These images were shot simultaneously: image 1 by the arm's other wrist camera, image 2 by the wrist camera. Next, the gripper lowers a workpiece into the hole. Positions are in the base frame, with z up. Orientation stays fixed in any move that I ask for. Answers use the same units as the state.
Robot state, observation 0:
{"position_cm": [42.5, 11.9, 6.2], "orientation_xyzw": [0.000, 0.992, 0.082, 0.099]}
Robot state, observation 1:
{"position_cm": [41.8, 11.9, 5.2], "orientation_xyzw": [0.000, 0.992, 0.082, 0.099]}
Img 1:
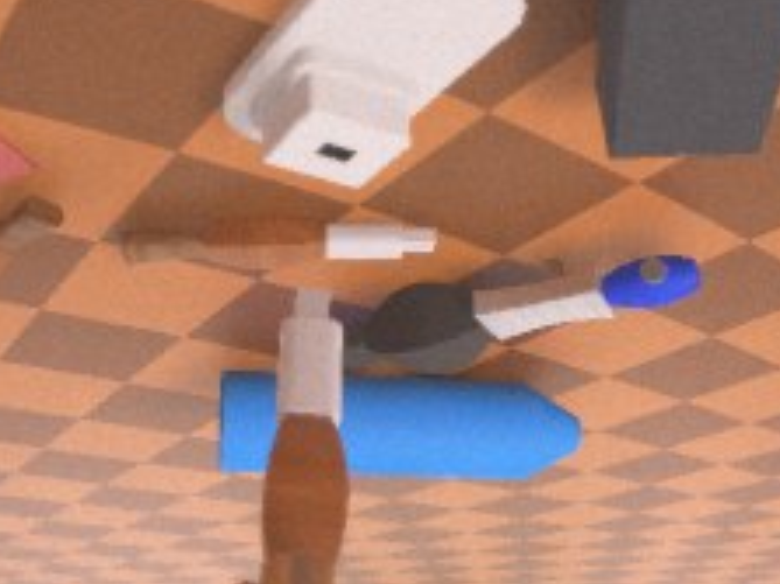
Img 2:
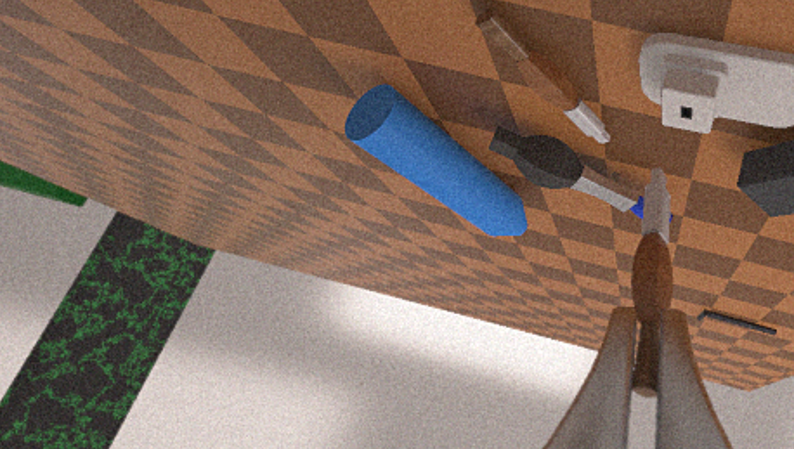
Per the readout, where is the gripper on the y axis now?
11.9 cm
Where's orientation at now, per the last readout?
[0.000, 0.992, 0.082, 0.099]
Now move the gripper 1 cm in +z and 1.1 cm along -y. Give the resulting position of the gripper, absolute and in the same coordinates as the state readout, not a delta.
[41.8, 10.8, 6.2]
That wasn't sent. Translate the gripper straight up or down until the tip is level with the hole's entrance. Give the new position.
[41.8, 11.9, 2.8]
